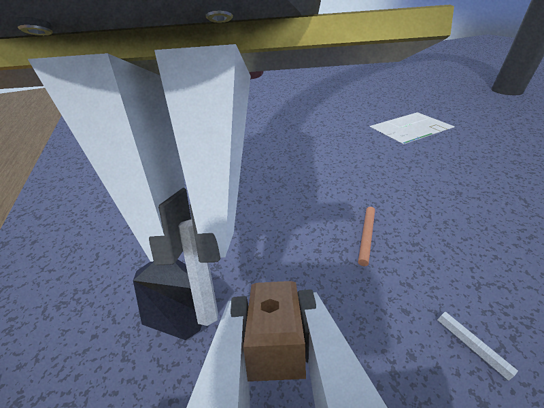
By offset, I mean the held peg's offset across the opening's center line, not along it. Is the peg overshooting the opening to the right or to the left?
left

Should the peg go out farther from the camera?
Yes

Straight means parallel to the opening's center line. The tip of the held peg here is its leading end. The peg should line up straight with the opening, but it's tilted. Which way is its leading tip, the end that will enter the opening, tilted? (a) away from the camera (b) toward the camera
b

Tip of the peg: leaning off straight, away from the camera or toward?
Toward

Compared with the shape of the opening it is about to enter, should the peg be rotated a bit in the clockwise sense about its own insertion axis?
Yes

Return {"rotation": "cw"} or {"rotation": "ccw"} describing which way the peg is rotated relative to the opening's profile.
{"rotation": "ccw"}

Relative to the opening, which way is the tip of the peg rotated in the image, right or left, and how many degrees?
Right, 2 degrees

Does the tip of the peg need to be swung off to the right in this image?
No.

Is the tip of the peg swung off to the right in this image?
Yes.
